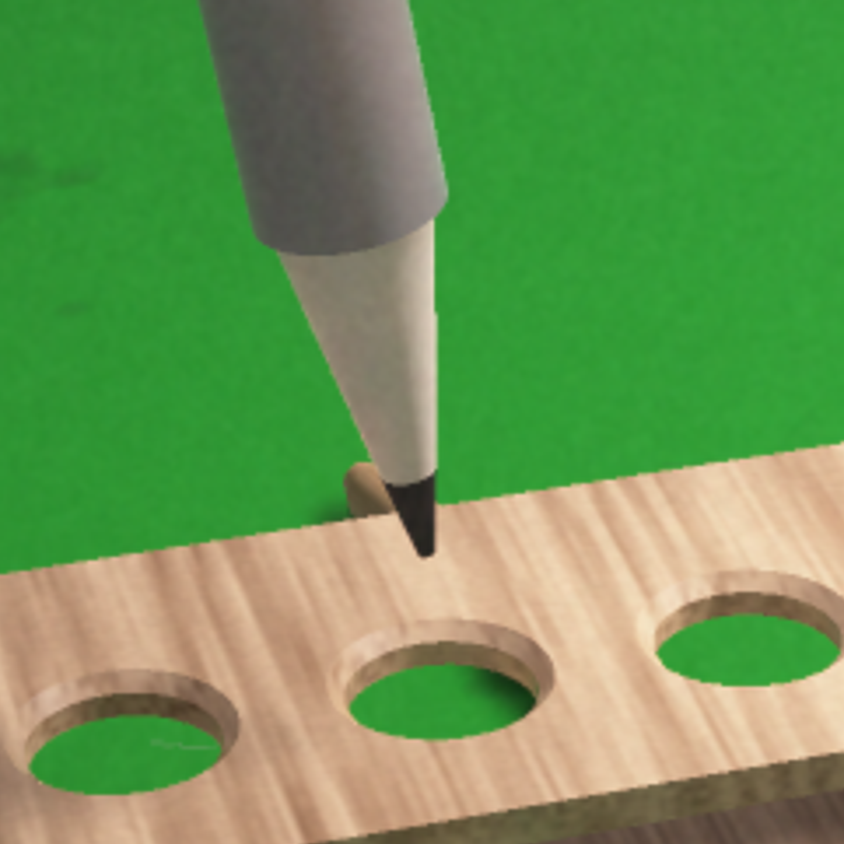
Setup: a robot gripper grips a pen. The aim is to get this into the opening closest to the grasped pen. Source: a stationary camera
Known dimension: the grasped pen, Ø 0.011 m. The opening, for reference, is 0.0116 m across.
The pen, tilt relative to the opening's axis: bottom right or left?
Right
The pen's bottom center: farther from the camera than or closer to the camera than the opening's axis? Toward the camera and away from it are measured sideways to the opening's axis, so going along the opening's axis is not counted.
Closer
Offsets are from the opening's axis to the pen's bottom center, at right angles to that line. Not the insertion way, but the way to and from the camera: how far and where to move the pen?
3.2 mm farther from the camera
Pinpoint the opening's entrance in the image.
(441, 678)
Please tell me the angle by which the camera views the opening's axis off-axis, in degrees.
58°
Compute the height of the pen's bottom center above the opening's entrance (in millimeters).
10.5 mm
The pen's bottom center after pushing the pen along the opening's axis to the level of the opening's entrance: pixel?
(434, 707)
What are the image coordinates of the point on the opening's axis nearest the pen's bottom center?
(433, 525)
